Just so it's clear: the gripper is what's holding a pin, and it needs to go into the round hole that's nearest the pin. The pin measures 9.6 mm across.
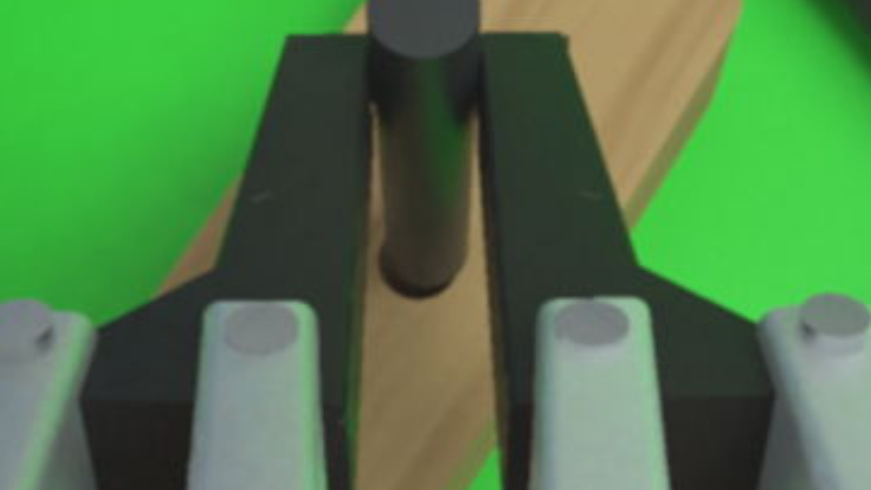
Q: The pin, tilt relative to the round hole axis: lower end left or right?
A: Left
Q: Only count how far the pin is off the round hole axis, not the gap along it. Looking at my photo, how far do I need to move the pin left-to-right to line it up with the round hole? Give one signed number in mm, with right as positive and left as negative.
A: -1 mm
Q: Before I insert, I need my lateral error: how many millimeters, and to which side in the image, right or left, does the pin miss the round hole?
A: 1 mm, right
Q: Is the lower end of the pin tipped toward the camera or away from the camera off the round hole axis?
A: Toward
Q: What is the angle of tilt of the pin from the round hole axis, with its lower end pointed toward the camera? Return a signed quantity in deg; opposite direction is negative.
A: 5
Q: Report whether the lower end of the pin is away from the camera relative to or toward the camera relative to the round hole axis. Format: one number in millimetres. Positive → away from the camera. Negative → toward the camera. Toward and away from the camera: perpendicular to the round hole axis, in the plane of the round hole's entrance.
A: 0
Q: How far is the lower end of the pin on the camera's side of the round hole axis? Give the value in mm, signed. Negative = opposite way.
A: 0
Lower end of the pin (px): (427, 248)
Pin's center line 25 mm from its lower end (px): (426, 155)
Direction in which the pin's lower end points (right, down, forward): [0.01, 0.48, 0.88]
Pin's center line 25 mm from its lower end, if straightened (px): (409, 182)
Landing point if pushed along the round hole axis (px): (429, 252)
